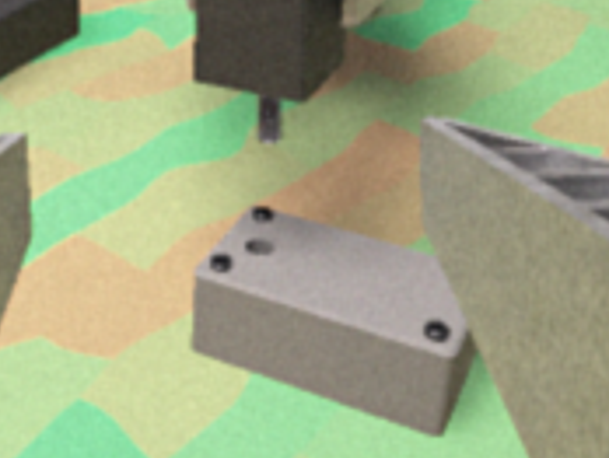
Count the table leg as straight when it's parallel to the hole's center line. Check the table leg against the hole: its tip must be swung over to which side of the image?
Left
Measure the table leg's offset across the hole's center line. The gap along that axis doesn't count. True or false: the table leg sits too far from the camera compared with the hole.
True
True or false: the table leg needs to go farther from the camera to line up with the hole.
False
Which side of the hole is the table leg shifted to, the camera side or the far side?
The far side, 4.6 mm.
